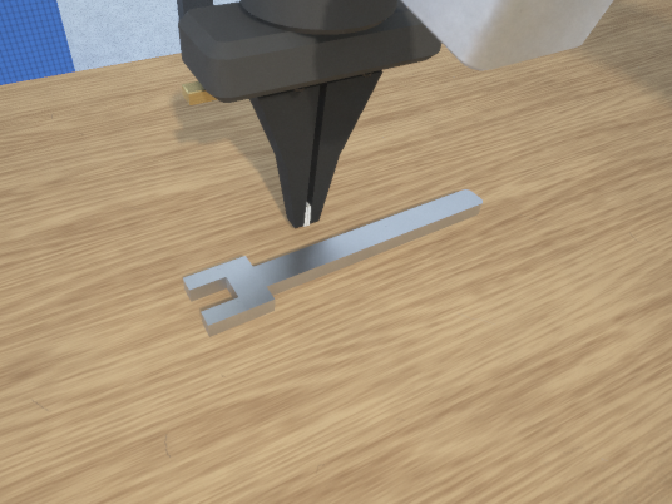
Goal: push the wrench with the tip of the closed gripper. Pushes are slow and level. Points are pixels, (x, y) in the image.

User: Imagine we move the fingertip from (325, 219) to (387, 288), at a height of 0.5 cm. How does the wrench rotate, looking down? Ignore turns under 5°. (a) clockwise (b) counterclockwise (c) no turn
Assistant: a
